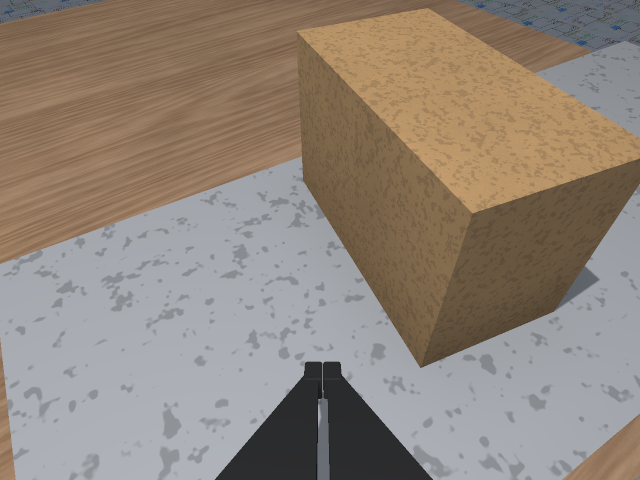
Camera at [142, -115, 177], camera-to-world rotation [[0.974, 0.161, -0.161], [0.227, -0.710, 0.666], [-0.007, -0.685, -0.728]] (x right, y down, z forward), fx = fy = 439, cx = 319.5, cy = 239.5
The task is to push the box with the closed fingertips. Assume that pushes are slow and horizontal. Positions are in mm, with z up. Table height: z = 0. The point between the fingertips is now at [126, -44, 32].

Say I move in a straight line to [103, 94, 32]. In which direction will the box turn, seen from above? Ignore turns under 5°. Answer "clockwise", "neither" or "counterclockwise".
clockwise

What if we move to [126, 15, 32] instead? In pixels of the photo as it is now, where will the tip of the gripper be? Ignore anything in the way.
[352, 249]

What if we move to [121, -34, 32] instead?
[315, 343]

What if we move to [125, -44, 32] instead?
[320, 370]

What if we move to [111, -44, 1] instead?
[287, 399]

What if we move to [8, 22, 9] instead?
[136, 233]

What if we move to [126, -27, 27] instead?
[332, 337]

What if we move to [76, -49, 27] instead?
[190, 361]
